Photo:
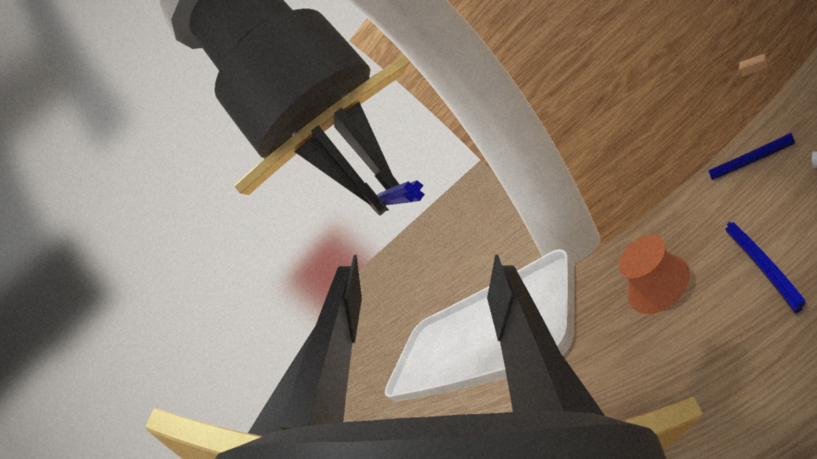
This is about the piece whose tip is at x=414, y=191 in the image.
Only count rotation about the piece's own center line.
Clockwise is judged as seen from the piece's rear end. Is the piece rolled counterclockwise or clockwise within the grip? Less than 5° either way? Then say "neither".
clockwise
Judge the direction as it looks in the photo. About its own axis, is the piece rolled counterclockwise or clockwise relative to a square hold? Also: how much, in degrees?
13° counterclockwise
